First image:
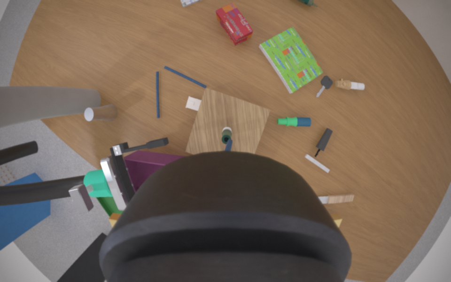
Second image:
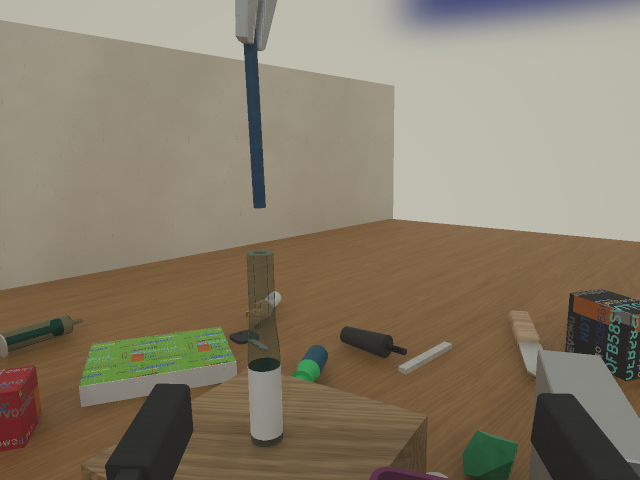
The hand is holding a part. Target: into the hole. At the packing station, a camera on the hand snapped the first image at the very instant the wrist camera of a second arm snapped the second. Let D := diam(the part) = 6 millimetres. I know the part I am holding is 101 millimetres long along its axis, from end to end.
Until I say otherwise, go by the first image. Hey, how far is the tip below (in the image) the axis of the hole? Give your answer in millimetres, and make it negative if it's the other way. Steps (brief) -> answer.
Tip at [230, 141], hole at [226, 139]
Gap along the axis ≈ 21.4 mm
Pushed straight in, it lands at [230, 138]
Its miss has a component of 0.8 px toward the top of the picture
Scale that way ≈ 0.74 px/mm
Offset = 0.8 / 0.74 = 1.1 mm
Answer: -1.1

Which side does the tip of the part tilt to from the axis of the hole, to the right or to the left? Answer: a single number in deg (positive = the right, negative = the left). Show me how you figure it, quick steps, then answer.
Tip at [230, 141]
50 mm back along its center line: [227, 150]
If it were straight, that would be at [230, 150]
The difference has a component of 2.6 px to the left
At about 1.03 px/mm, that's 2.6 / 1.03 = 2.5 mm
Its back end leans asin(2.5 / 50) = 3° that way, so its tip points to the right
Answer: 3

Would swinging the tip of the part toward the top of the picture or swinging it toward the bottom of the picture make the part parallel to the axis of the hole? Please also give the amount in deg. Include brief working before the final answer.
Tip at [230, 141]
50 mm back along its center line: [227, 150]
If it were straight, that would be at [230, 150]
The difference has a component of 0.0 px toward the top of the picture
At about 1.0 px/mm, that's 0.0 / 1.0 = 0.0 mm
Its back end leans asin(0.0 / 50) = 0° that way
Answer: 0 degrees

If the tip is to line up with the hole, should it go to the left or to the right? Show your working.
Tip at [230, 141], hole at [226, 139]
Gap along the axis ≈ 21.4 mm
Pushed straight in, it lands at [230, 138]
Its miss has a component of 3.8 px to the right
Scale that way ≈ 0.74 px/mm
Offset = 3.8 / 0.74 = 5.1 mm
Answer: Left
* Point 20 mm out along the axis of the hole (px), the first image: [226, 142]
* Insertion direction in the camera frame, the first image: [0.02, -0.17, 0.99]
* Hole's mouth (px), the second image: [259, 252]
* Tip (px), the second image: [259, 207]
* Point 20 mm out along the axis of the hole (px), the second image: [258, 211]
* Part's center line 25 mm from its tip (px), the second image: [256, 155]
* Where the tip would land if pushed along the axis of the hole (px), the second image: [261, 250]
